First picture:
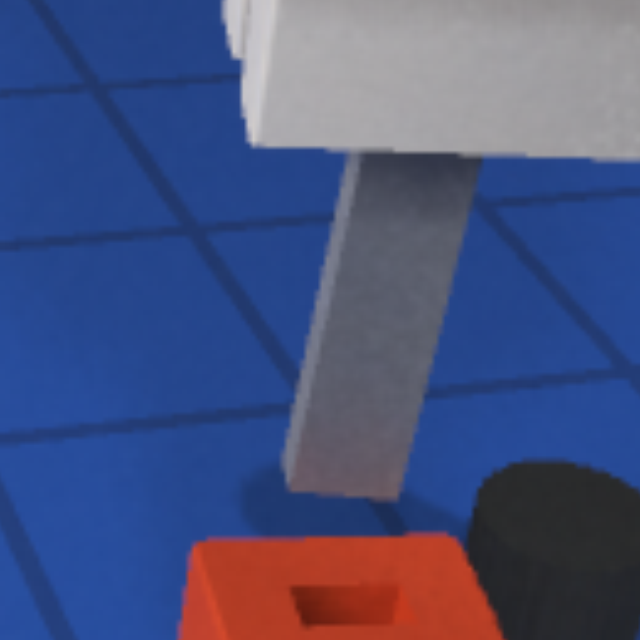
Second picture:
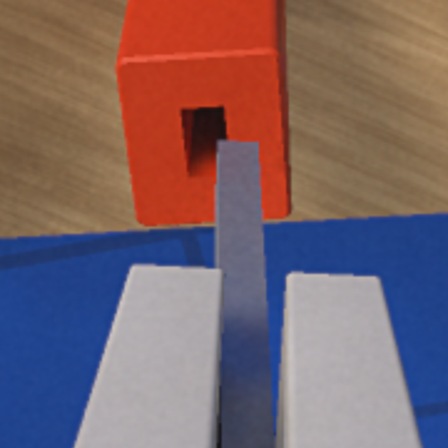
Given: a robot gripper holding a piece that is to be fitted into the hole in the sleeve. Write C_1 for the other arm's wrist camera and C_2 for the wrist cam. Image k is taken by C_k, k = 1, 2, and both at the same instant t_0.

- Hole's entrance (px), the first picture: (352, 604)
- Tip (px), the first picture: (339, 480)
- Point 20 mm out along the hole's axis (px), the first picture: (400, 356)
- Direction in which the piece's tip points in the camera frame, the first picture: [-0.11, 0.85, 0.52]
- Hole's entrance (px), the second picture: (205, 142)
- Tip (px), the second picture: (236, 174)
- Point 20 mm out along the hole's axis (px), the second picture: (197, 265)
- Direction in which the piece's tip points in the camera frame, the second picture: [-0.01, -0.53, 0.85]
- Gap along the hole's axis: 8 mm
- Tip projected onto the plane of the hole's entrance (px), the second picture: (237, 129)
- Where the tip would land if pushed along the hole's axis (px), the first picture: (322, 575)

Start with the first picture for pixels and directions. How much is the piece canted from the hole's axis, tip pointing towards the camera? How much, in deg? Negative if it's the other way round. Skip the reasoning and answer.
+3

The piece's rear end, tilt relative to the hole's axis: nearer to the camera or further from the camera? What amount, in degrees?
Further, 3°

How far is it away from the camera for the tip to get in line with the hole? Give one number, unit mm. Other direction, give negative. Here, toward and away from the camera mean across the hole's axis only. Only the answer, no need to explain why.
-3

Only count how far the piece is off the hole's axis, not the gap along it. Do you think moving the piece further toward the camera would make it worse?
No

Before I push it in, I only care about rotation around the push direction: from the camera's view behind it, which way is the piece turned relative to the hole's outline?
Clockwise

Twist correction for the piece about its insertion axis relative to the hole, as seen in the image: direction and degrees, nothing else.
counterclockwise 7°

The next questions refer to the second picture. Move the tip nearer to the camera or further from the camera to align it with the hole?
Further

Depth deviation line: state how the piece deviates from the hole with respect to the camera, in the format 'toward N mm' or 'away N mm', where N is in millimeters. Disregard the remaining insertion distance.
toward 2 mm
